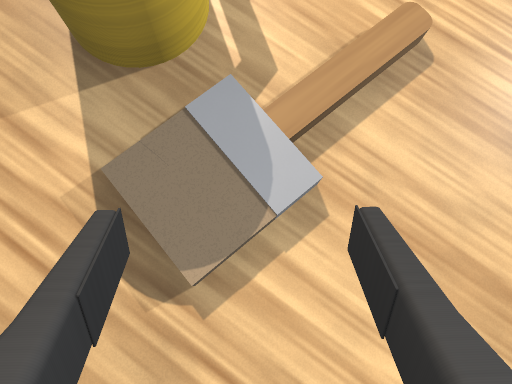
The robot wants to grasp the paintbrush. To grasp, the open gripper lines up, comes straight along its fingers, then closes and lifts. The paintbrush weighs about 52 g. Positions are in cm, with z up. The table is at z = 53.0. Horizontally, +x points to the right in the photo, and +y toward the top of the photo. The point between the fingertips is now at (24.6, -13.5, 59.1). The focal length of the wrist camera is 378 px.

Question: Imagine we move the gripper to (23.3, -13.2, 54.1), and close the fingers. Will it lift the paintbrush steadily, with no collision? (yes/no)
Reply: no

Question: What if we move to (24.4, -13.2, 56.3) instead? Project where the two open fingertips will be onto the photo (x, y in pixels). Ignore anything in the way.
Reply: (143, 233) and (321, 231)

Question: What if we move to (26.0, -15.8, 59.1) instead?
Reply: (169, 315) and (404, 310)

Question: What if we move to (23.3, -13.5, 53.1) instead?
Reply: (134, 249) and (281, 247)

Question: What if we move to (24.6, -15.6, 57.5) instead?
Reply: (135, 305) and (340, 300)

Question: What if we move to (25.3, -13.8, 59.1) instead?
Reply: (149, 243) and (375, 239)

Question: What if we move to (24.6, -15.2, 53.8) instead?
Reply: (161, 289) and (316, 286)

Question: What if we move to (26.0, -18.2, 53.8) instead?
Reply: (191, 369) and (353, 364)
